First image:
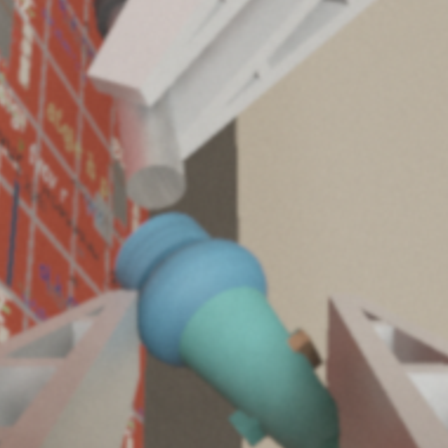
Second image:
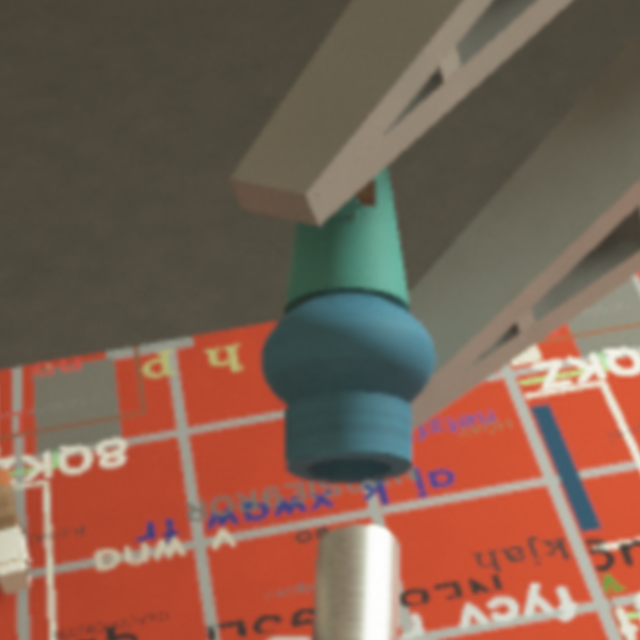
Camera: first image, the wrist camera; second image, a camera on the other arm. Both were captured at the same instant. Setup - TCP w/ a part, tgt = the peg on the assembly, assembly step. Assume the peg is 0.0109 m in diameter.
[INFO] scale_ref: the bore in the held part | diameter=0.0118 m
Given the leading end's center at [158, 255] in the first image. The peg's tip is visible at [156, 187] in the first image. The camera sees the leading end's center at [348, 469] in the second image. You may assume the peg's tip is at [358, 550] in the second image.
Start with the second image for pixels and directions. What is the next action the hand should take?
Swing the part's tail end 3 degrees to the right and 25 degrees away from the viewer, pivoting on its leading end. Shift the part 1.7 mm to the right and 1.9 mm toward the viewer. Then push it straight on.
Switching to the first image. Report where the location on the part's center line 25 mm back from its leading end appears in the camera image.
[234, 341]
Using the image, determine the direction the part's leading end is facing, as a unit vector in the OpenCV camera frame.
[-0.52, -0.60, 0.61]
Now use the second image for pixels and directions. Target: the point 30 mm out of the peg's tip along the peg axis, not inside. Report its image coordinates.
[364, 375]
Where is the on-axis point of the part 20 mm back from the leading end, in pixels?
[347, 325]
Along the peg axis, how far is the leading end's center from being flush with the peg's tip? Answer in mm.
14.8 mm
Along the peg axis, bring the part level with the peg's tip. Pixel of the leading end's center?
[345, 557]
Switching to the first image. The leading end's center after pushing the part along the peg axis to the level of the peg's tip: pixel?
[150, 196]
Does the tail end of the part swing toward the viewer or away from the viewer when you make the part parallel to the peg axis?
away
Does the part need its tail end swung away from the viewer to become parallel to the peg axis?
yes
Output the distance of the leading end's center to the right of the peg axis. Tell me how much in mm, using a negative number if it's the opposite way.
-1.2
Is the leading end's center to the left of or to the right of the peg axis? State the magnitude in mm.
1.2 mm left
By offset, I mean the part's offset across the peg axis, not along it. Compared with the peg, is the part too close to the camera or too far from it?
Too far
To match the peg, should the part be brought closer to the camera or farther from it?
Closer
